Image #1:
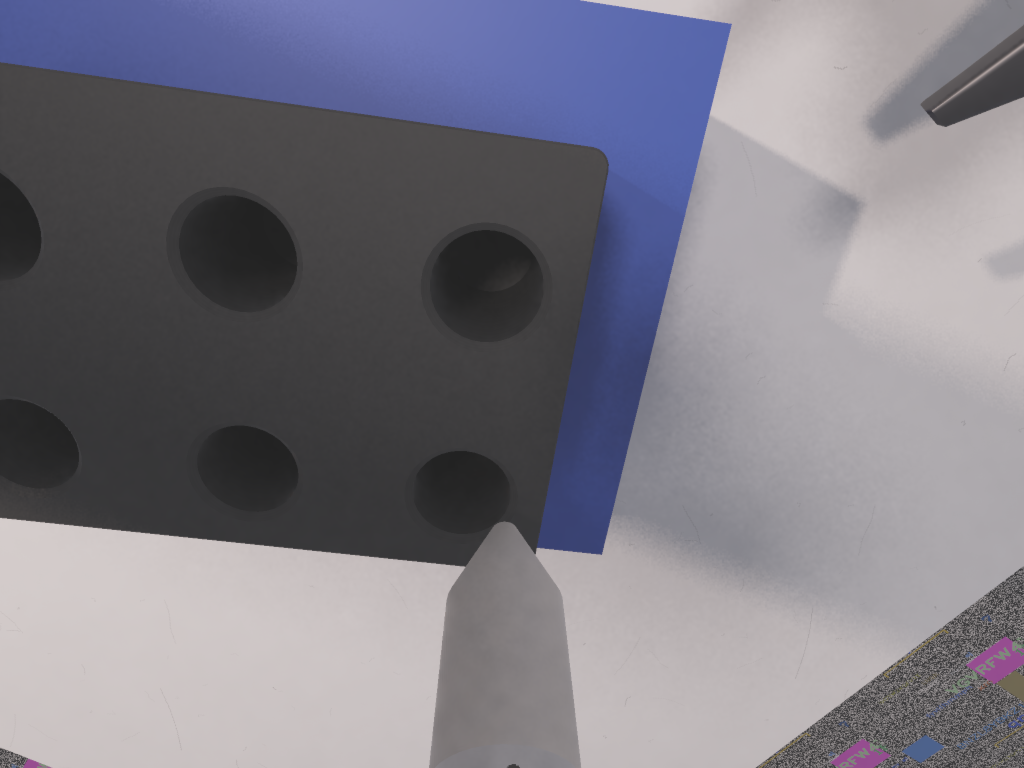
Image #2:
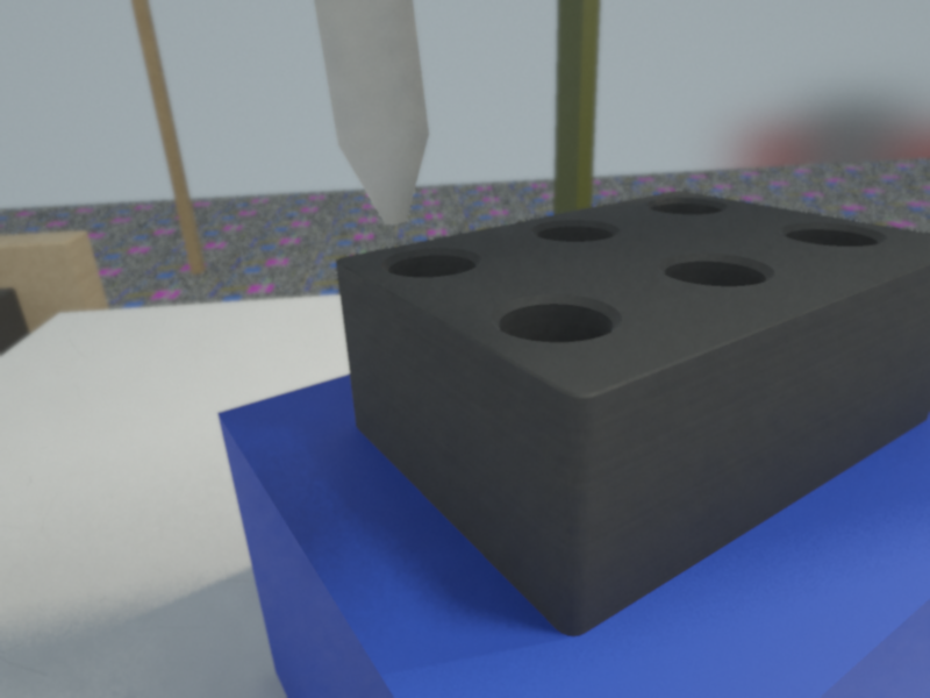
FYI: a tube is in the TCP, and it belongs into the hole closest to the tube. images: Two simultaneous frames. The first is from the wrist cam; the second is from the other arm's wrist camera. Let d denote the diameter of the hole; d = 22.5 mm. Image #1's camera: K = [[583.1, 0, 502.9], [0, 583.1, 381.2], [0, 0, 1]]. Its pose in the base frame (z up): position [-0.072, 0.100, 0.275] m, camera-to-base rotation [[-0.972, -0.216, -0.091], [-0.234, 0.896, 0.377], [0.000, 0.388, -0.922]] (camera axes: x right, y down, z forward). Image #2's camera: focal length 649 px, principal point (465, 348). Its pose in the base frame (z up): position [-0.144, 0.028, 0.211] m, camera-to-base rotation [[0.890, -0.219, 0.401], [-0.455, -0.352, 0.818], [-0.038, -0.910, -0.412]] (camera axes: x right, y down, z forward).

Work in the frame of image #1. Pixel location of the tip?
(504, 531)
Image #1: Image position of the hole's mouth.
(461, 497)
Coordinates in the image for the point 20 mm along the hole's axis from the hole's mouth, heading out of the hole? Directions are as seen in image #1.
(454, 556)
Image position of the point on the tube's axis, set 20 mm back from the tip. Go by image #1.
(504, 610)
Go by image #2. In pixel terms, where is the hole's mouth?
(431, 261)
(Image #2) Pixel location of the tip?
(395, 222)
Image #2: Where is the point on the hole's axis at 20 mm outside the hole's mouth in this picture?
(426, 181)
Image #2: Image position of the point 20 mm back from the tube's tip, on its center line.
(383, 134)
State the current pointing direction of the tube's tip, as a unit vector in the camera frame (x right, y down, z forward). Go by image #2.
[0.11, 0.94, 0.33]
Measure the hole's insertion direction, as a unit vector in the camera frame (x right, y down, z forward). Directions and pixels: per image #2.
[0.04, 0.91, 0.41]
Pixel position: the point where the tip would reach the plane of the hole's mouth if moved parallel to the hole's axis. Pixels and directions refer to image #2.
(399, 270)
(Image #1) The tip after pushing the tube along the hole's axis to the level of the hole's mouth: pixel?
(504, 498)
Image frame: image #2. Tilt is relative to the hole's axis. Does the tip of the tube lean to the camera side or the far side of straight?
It leans to the camera side, by 5°.
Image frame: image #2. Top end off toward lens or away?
away
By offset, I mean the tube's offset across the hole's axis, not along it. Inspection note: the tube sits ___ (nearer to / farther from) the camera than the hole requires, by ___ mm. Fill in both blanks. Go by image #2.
Nearer to, 6 mm
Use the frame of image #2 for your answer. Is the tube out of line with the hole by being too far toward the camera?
Yes
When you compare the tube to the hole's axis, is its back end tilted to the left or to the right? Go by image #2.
Left
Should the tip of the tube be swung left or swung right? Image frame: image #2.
It should be swung left.
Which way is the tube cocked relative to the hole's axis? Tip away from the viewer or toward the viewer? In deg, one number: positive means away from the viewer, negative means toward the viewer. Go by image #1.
-6
